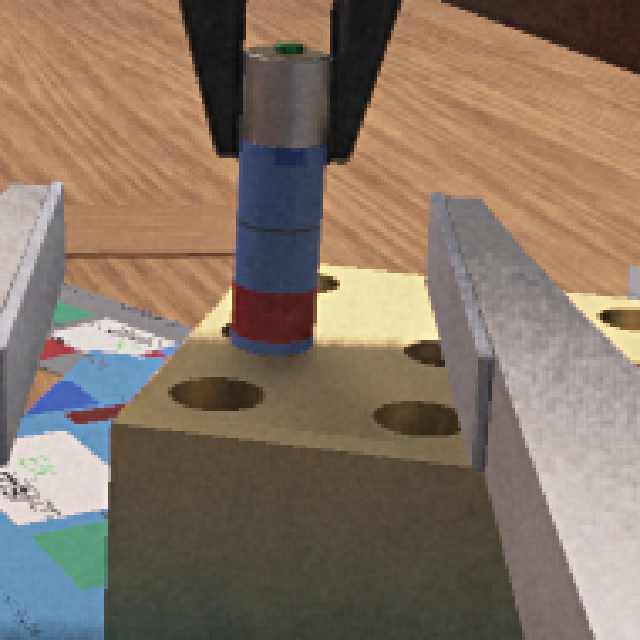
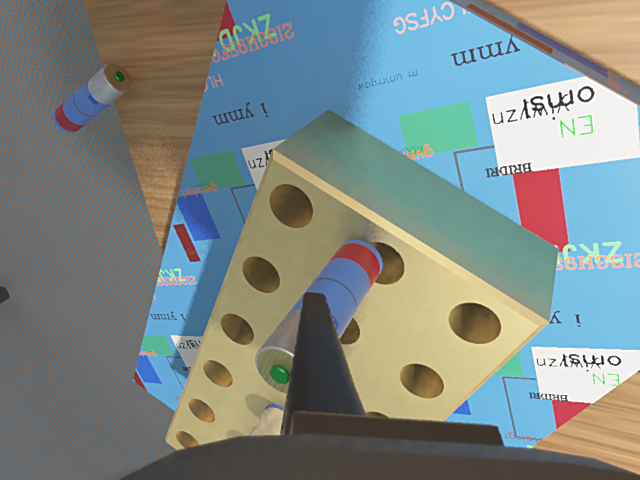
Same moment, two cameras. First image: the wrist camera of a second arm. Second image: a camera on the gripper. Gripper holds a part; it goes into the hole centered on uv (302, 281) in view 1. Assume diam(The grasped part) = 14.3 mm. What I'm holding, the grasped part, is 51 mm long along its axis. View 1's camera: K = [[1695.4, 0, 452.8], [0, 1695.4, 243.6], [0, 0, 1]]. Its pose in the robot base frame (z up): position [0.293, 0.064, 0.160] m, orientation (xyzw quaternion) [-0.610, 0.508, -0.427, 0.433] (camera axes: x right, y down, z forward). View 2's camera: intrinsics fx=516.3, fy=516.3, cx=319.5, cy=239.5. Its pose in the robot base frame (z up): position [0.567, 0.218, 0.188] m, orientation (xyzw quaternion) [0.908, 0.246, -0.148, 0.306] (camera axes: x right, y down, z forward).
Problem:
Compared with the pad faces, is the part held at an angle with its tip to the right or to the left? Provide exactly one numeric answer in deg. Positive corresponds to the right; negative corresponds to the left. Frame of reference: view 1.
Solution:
0

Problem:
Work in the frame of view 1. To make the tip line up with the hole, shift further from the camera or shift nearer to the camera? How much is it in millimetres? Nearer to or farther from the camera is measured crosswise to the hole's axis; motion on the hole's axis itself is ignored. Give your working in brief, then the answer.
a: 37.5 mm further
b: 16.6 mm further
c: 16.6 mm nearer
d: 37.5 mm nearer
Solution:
View 1: tip at [272, 343], hole at [302, 281]
View 2: tip at [360, 259], hole at [474, 323]
Let g be the gap along the axis, d the offset away from view 1's camera, and s the offset to the right in view 1
s ≈ -4.7 mm
In view 1 it looks -10.7 mm out along the axis: 0.96 g + 0.29 d = -10.7
In view 2 it looks -36.5 mm across the axis (right is positive): 0.99 d - 0.14 s = -36.5
Solving: g = 0.2 mm, d = -37.5 mm
Answer: a
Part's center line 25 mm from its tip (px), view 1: [280, 200]
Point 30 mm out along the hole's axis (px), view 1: [311, 128]
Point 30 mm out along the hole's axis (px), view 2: [451, 398]
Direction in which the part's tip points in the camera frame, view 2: [0.42, -0.48, 0.77]
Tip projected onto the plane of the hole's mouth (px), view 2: [360, 259]
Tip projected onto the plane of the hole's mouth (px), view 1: [272, 343]
